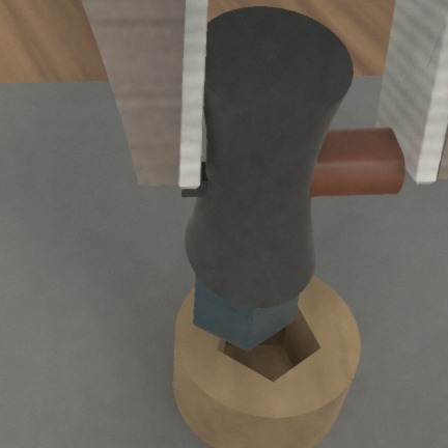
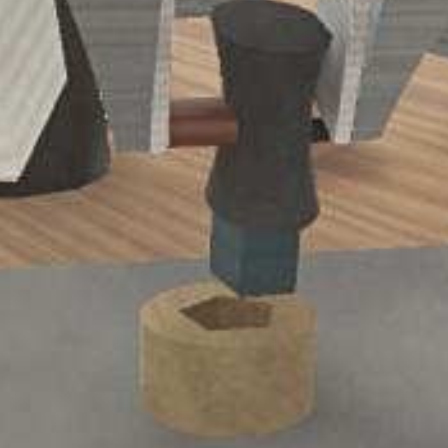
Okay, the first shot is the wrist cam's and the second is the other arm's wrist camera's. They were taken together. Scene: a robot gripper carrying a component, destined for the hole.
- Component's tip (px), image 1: [241, 312]
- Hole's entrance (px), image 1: [267, 334]
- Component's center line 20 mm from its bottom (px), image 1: [256, 181]
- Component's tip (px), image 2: [257, 277]
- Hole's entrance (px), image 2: [229, 313]
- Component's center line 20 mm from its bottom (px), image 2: [265, 135]
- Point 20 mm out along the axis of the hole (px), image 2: [231, 165]
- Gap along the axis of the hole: 4.8 mm
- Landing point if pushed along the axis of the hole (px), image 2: [257, 311]
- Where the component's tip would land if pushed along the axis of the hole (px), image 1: [237, 334]

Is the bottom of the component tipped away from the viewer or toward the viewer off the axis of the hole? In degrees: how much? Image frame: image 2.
8.1 degrees away

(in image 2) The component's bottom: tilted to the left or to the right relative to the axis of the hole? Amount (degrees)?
1.6 degrees left

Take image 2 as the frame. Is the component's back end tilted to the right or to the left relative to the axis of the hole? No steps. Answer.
Right

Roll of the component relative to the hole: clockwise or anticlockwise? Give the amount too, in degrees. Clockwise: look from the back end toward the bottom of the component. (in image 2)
1.3 degrees anticlockwise

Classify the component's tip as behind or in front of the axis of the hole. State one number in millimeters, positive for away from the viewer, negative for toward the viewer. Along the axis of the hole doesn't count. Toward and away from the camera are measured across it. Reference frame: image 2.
0.7

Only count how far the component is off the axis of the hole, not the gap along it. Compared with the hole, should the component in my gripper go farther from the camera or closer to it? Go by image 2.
It should go closer to the camera.
